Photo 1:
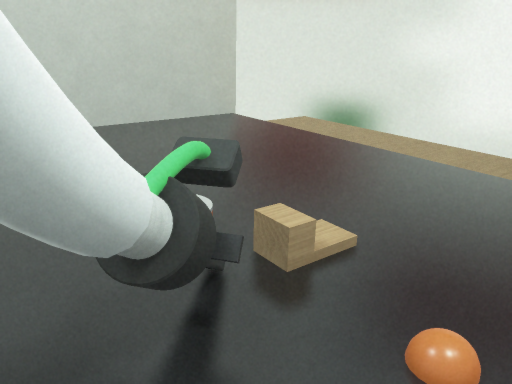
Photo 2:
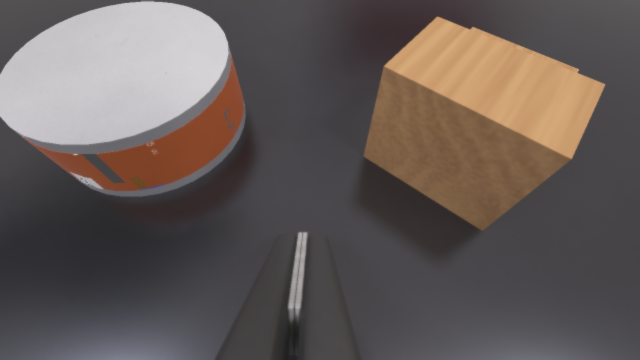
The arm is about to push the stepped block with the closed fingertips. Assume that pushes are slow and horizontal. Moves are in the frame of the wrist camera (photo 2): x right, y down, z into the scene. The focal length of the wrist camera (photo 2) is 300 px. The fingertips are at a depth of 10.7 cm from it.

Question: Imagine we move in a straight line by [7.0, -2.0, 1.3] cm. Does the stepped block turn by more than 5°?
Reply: Yes.

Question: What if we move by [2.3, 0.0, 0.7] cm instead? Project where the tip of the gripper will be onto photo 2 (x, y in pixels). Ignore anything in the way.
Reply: [363, 247]

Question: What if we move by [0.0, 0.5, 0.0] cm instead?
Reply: [302, 266]

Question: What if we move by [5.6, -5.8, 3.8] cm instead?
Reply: [422, 114]

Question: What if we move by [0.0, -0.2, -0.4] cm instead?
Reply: [302, 248]

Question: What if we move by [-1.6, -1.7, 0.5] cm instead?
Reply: [260, 203]
